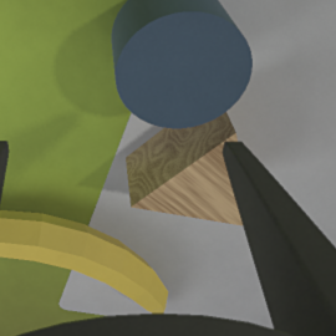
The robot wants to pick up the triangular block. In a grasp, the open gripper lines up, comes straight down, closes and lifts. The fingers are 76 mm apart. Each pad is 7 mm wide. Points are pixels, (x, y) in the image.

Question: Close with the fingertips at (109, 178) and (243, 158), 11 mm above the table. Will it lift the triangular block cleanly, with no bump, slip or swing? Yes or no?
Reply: Yes
